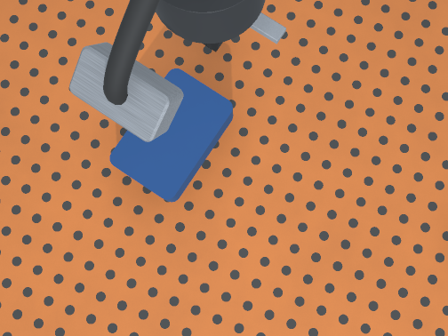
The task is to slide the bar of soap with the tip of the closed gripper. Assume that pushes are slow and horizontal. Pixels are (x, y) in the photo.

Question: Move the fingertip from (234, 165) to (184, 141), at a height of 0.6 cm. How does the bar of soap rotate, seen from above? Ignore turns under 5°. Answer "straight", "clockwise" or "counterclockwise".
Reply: straight
